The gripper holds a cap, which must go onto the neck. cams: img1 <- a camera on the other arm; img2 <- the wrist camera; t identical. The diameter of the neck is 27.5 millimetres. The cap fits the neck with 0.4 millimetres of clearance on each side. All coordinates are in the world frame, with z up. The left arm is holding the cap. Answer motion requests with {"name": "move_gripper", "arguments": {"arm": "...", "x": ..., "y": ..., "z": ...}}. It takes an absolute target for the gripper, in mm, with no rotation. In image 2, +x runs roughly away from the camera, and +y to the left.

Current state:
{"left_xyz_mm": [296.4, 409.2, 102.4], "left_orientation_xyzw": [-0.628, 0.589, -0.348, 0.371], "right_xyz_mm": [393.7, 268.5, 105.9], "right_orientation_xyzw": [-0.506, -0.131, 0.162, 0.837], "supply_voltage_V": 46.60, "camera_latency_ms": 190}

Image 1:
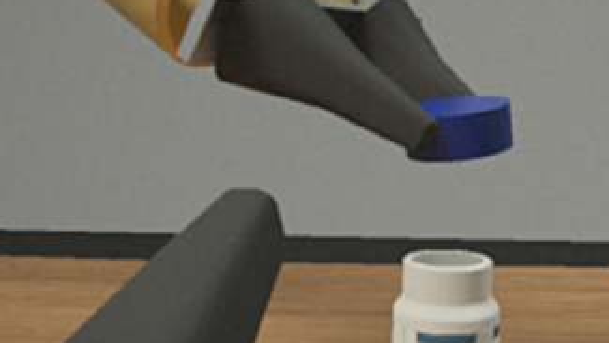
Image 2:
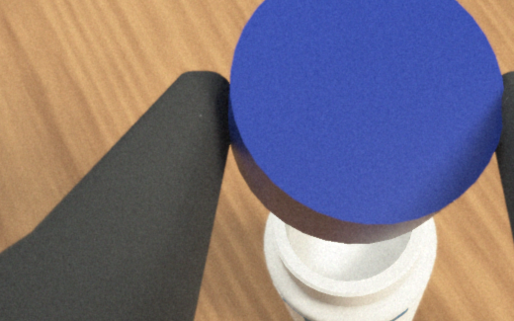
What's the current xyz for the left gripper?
[296.4, 409.2, 102.4]
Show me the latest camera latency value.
190 ms
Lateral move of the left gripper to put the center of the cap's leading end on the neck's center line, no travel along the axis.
{"name": "move_gripper", "arguments": {"arm": "left", "x": 293.1, "y": 409.9, "z": 102.4}}
